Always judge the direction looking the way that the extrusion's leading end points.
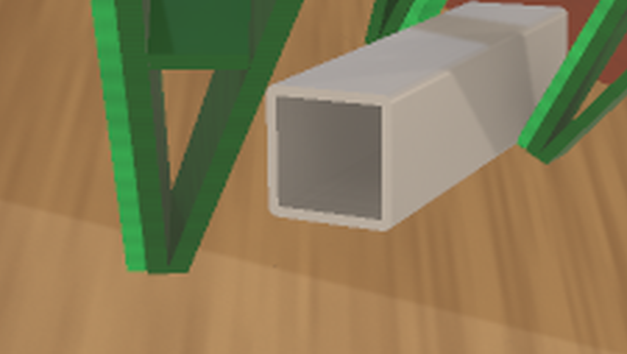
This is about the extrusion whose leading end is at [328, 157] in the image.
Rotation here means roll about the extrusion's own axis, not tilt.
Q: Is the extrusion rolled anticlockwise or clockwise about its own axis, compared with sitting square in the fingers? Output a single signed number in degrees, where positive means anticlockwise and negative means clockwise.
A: -28
